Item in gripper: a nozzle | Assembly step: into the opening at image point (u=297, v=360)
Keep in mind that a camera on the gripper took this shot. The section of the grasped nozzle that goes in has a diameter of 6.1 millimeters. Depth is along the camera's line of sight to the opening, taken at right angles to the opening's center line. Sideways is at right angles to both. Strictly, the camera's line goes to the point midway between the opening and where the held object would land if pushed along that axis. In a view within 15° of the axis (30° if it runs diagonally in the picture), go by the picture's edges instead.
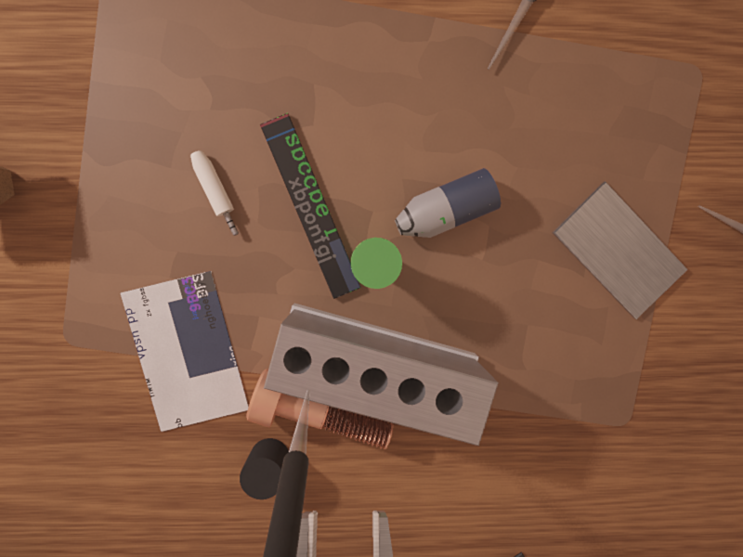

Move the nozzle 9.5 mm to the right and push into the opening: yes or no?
No. That move goes the wrong way. Swing the nozzle's back end 5° to the left and 10° nearer to the camera, pivoting on its leading end. Shift the nozzle 9.5 mm to the left. Then push it straight in.
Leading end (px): (308, 390)
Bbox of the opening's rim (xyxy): [283, 346, 311, 374]
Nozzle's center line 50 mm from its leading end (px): (294, 469)
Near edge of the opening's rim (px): (302, 347)
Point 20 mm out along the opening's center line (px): (291, 372)
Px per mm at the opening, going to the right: 2.1
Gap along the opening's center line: 28.3 mm
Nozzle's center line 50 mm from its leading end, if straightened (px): (291, 441)
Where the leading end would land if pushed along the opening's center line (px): (314, 371)
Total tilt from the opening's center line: 11°
